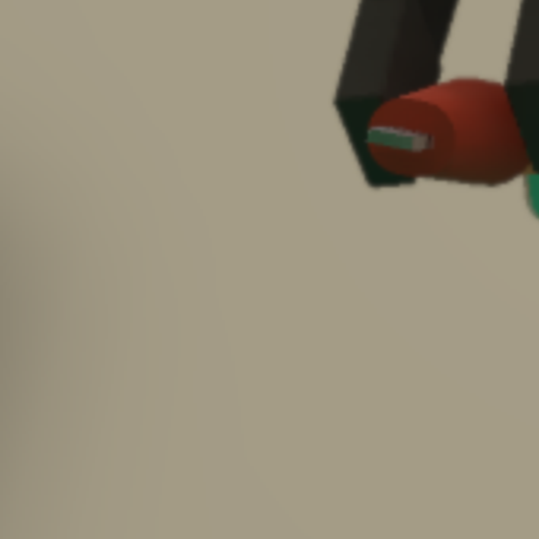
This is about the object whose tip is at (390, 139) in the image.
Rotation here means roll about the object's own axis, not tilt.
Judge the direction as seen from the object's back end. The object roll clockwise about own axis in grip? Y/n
no
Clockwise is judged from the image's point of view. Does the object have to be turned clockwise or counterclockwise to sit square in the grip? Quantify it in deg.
15 degrees counterclockwise
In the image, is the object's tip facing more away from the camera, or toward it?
toward
